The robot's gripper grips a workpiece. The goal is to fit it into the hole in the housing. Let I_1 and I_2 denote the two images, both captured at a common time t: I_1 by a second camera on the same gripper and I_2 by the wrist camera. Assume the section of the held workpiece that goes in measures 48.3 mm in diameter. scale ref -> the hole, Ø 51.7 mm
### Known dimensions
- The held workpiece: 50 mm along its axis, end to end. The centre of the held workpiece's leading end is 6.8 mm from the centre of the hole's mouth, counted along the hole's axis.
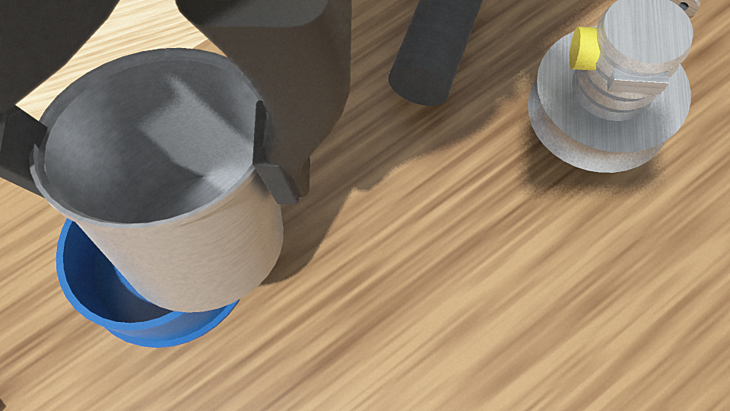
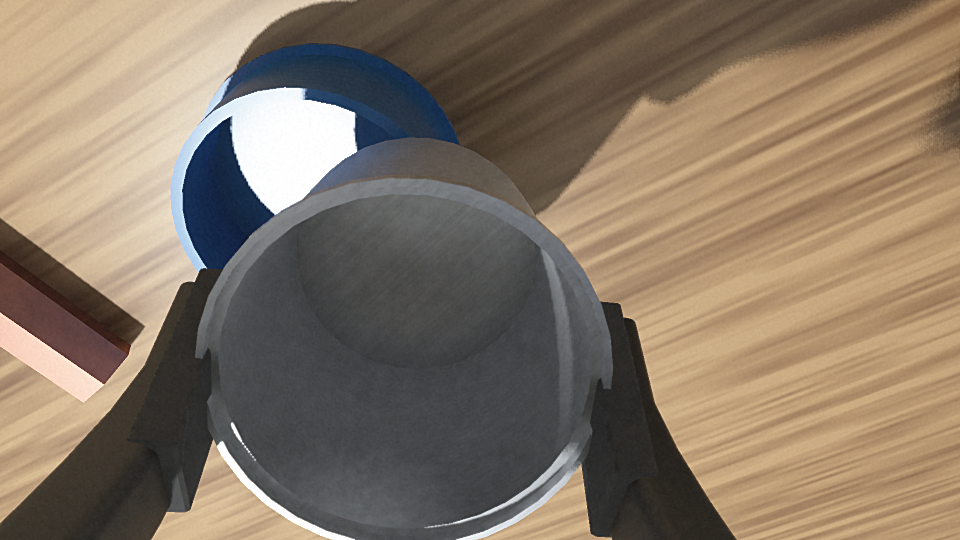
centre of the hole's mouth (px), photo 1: [143, 241]
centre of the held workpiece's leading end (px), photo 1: [204, 238]
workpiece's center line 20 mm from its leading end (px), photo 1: [187, 201]
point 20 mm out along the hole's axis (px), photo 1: [113, 219]
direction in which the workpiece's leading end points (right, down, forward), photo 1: [0.00, 0.57, 0.82]
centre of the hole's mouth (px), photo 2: [311, 223]
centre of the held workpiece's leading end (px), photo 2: [417, 260]
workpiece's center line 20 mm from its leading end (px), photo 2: [414, 298]
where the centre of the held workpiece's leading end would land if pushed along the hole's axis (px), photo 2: [420, 243]
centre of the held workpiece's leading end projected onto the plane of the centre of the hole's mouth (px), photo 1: [211, 245]
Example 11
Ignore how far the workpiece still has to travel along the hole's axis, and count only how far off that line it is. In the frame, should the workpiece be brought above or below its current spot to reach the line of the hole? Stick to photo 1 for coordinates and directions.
Above
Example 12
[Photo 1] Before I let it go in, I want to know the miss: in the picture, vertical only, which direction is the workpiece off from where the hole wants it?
Down
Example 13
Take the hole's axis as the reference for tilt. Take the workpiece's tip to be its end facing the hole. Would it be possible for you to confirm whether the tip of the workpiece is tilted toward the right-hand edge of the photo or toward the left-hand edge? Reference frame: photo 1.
It is tilted toward the left-hand edge.
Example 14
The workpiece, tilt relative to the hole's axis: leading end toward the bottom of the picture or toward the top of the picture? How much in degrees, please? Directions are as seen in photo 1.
13° down
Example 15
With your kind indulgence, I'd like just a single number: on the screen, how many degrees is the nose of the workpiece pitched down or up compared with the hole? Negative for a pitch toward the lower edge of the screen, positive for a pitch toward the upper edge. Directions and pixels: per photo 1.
-13°
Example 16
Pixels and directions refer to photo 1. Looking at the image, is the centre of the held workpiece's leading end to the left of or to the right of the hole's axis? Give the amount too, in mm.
22.2 mm right
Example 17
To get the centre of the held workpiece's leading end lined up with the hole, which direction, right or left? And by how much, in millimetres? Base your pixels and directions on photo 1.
22.2 mm left
